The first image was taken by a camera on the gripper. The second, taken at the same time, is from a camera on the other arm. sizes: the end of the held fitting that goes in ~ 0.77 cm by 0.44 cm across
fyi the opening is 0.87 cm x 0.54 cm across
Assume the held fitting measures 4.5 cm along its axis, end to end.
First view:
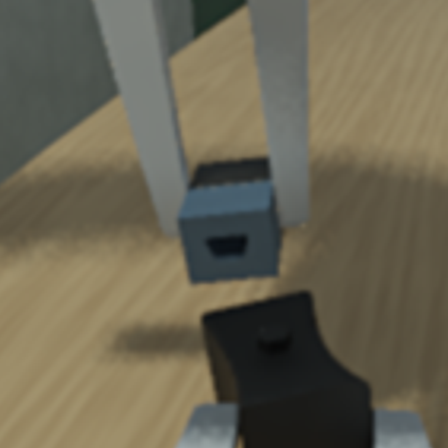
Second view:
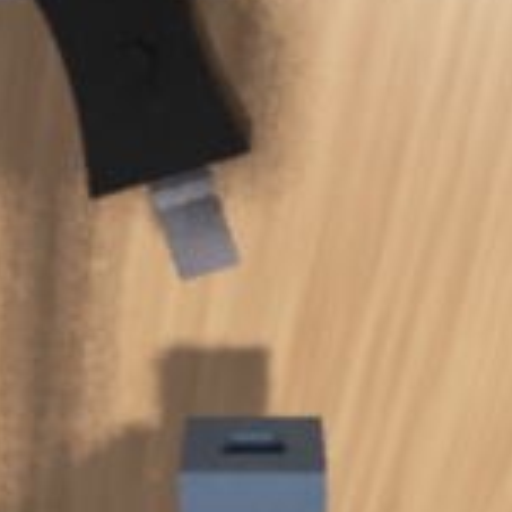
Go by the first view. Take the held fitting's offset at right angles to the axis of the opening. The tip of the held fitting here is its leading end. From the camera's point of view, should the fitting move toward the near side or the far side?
Toward the near side.
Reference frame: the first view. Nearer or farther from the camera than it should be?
farther
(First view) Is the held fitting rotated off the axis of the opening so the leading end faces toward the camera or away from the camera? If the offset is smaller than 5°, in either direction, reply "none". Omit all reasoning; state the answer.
away
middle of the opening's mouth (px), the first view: (228, 248)
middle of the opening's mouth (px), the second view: (253, 443)
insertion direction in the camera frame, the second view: [0.00, 0.88, 0.48]
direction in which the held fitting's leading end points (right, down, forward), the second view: [0.28, 0.84, 0.47]
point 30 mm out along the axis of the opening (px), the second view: (252, 215)
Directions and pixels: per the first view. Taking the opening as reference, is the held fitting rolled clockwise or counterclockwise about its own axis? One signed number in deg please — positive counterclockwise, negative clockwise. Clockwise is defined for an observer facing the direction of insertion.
-0.4
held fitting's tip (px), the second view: (211, 267)
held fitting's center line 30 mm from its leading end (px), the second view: (133, 32)
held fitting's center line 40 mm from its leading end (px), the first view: (301, 429)
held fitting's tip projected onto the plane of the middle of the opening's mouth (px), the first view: (255, 259)
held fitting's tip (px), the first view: (246, 312)
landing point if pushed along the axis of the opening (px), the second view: (214, 432)
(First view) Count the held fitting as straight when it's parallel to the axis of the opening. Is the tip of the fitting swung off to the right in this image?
No.
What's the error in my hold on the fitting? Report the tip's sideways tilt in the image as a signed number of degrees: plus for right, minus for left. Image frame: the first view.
-15.1°
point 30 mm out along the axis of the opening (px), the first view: (210, 321)
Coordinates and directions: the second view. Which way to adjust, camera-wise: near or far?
Near.
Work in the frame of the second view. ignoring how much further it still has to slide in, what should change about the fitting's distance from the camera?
make it closer
